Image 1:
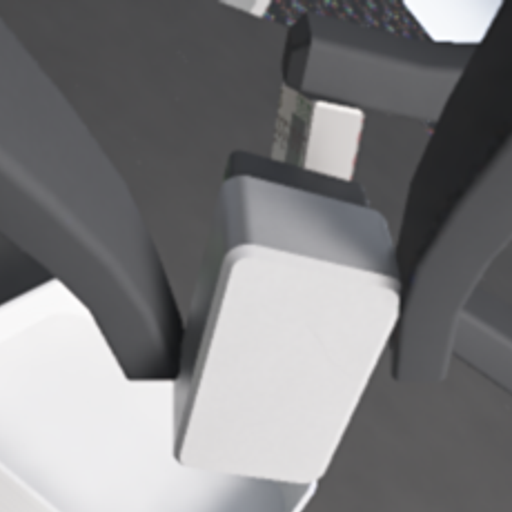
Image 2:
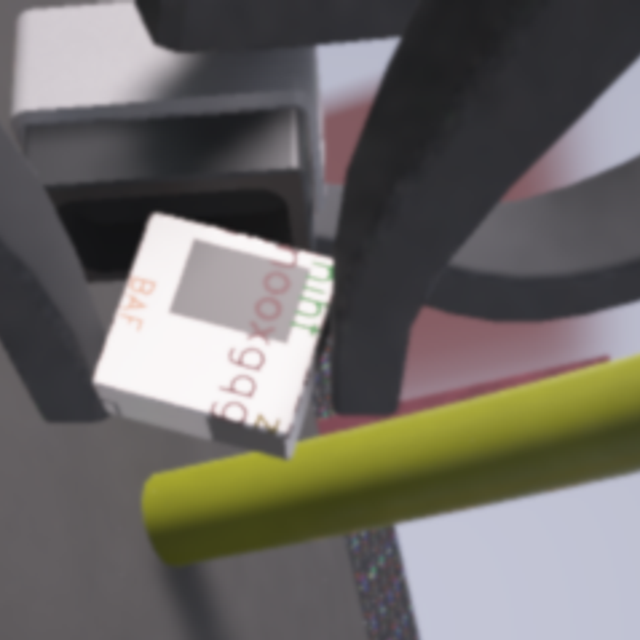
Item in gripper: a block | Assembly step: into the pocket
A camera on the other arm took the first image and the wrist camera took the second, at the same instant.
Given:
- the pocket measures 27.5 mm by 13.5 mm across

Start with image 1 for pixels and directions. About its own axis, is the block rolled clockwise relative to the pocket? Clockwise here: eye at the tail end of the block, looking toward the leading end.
Yes

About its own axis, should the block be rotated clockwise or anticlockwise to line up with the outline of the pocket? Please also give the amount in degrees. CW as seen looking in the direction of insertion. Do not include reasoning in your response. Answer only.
Anticlockwise, 3.8°

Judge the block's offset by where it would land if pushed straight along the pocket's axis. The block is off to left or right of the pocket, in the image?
Right

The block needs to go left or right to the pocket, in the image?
Left

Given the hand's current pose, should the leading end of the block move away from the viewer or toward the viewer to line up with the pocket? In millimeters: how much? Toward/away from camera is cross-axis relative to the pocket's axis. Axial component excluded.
Away, 6 mm

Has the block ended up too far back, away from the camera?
No

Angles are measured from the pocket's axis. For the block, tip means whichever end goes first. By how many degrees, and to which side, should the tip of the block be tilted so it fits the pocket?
9.4° to the left

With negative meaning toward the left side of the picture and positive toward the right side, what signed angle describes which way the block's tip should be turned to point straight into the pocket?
-9.4°

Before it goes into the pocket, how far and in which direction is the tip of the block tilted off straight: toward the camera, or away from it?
15.3° toward the camera

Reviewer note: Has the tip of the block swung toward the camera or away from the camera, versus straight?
The tip has swung 15.3° toward the camera.

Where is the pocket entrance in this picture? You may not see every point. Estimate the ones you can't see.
(267, 271)

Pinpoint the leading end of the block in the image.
(324, 189)

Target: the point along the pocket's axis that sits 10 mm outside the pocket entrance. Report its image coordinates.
(262, 231)

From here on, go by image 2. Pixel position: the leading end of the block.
(249, 255)

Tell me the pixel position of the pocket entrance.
(175, 233)

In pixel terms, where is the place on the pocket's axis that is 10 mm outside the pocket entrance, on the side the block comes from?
(174, 307)

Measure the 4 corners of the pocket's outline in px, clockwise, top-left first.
(43, 202), (285, 186), (295, 260), (79, 274)

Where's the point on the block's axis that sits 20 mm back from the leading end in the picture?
(194, 418)

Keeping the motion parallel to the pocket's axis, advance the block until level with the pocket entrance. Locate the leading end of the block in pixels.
(248, 191)

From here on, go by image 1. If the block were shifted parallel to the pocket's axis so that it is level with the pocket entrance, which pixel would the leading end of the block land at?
(330, 222)

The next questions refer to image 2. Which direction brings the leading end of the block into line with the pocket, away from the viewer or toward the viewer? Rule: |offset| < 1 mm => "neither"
Away

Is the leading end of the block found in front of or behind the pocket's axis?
In front
